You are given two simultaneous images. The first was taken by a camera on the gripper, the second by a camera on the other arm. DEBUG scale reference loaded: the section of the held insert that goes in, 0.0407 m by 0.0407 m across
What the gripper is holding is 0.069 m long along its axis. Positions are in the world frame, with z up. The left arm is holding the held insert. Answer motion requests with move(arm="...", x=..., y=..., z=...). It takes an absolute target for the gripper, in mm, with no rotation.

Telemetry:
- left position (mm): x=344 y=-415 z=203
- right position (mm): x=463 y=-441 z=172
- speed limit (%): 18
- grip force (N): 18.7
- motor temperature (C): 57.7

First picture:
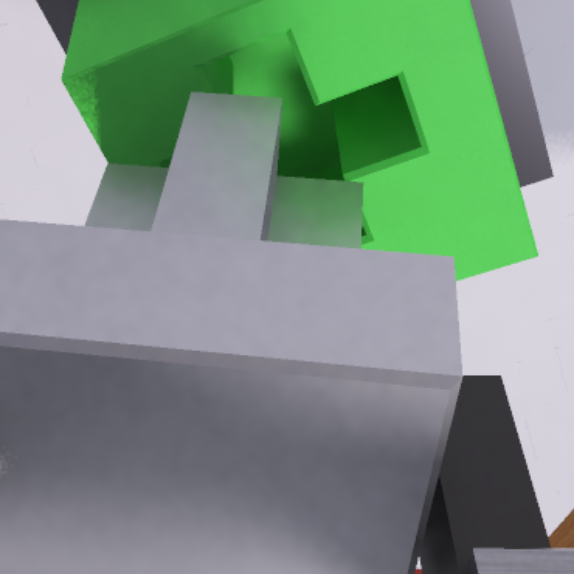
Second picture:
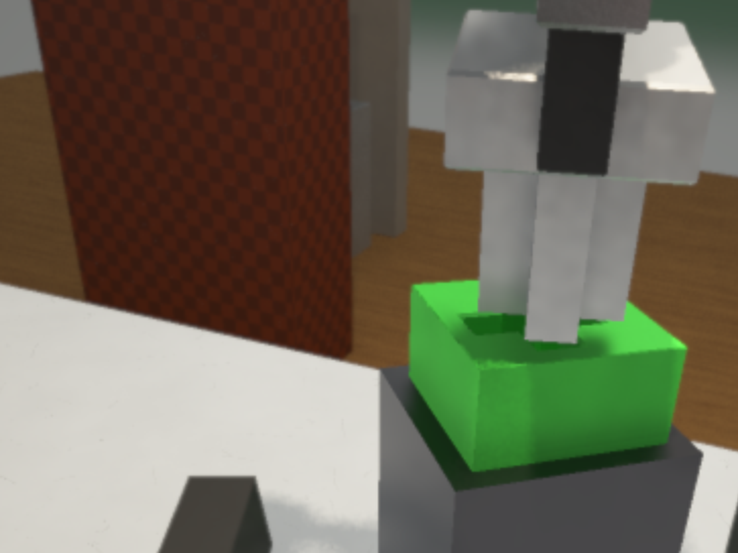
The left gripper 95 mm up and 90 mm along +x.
move(arm="left", x=434, y=-415, z=298)
